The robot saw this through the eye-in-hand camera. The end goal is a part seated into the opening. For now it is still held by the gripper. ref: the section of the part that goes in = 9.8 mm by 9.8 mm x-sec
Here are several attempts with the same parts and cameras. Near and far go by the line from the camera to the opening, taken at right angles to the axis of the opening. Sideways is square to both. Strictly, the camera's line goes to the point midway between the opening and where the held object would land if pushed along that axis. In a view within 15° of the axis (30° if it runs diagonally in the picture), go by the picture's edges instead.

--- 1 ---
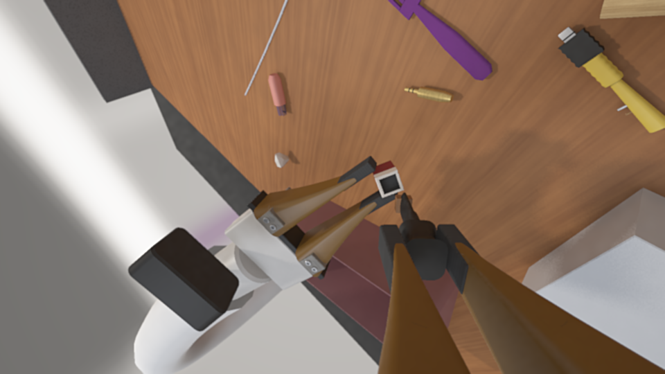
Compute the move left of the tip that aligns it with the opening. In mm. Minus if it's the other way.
+1.8
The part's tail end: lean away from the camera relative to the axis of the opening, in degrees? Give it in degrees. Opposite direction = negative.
-8
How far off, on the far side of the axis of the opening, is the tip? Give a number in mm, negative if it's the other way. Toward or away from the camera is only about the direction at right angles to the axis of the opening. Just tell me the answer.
+10.9
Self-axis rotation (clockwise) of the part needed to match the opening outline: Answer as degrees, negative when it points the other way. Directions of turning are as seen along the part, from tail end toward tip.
-22
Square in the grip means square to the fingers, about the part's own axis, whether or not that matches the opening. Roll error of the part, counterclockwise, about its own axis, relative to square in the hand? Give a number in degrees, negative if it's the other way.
0
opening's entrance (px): (389, 184)
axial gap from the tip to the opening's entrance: 10.0 mm

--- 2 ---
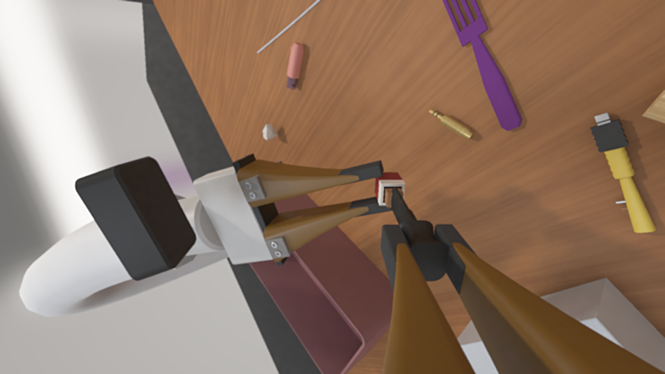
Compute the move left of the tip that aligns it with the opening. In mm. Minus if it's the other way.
0.0
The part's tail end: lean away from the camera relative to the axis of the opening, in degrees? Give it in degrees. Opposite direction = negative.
0
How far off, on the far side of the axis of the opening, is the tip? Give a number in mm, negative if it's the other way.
0.0
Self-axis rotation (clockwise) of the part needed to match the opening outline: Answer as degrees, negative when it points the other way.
0
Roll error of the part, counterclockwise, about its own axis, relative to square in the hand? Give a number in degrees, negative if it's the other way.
0
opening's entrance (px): (392, 194)
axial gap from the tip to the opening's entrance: 0.2 mm

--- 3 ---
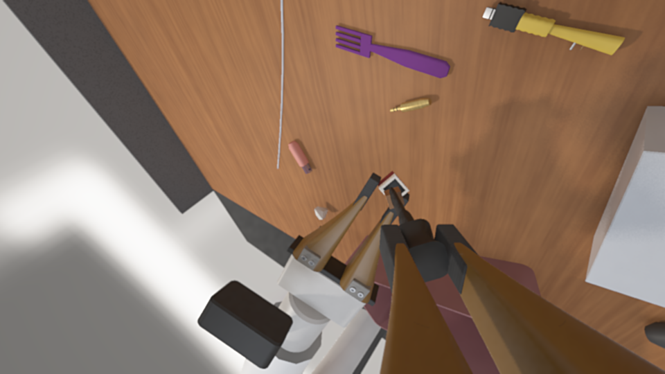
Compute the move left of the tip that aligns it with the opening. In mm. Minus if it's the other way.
-3.6
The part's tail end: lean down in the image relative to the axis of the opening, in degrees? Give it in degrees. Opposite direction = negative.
+11
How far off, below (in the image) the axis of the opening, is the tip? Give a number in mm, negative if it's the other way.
-1.2
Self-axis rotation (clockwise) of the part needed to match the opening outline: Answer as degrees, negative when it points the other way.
-23
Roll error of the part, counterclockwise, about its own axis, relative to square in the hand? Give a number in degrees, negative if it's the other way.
+20
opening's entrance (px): (394, 189)
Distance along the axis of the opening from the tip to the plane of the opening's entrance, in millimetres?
Unclear from nearly end-on: about 16 to 38 mm. A look from the side would help.

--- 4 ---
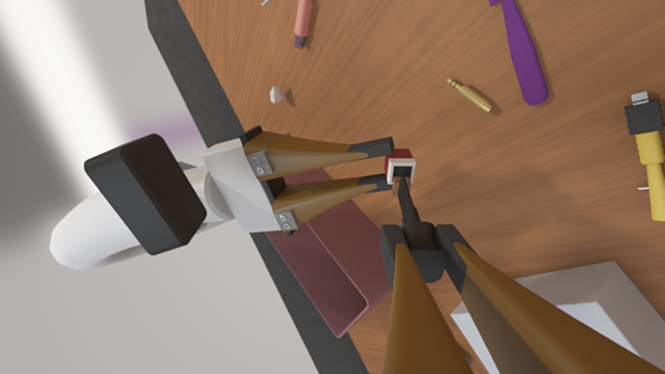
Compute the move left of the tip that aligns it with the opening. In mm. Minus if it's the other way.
-3.1
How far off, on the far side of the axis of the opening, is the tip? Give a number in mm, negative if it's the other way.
+4.5
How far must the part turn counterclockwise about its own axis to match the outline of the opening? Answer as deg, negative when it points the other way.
0
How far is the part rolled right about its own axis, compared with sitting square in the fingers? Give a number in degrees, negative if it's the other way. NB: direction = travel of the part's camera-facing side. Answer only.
0
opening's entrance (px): (402, 174)
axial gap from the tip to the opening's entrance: 2.6 mm

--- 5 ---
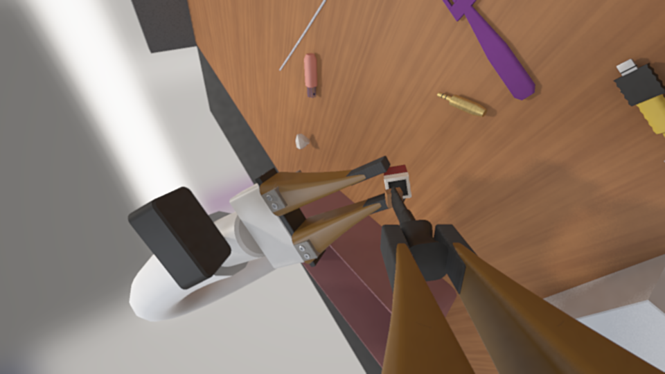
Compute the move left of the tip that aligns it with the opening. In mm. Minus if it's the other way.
-4.2
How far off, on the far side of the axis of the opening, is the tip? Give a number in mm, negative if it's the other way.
+2.7
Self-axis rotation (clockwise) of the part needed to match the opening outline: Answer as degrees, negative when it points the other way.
-4
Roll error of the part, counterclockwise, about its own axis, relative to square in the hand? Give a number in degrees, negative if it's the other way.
+8
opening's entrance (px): (398, 188)
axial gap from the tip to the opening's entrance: 2.6 mm

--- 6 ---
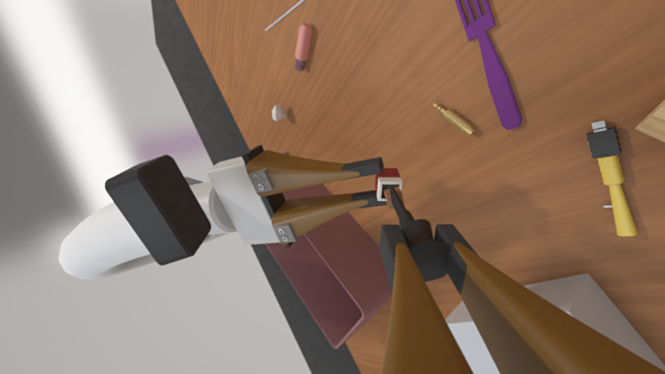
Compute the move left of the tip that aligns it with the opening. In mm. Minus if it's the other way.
+1.1
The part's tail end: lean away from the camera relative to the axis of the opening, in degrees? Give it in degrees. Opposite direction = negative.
-5
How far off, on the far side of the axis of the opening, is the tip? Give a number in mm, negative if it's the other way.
-4.2
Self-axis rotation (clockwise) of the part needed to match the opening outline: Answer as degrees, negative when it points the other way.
+16
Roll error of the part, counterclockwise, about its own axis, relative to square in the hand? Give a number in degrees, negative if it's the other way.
+16
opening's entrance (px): (390, 191)
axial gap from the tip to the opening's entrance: 11.7 mm
